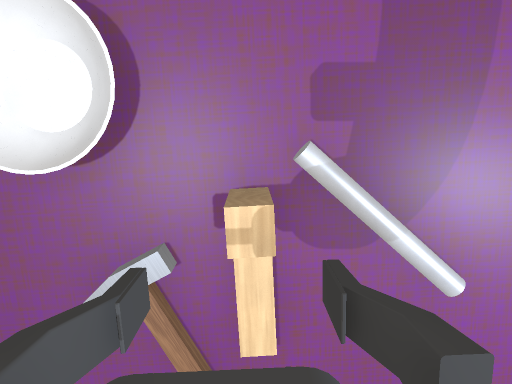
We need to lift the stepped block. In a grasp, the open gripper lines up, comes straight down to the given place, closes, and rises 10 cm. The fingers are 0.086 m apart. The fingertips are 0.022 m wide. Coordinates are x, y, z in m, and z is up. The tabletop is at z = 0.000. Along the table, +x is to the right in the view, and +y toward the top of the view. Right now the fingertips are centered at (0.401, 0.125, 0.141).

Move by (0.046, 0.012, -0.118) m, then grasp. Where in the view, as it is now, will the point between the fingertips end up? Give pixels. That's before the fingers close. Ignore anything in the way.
(296, 206)

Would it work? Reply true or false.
false
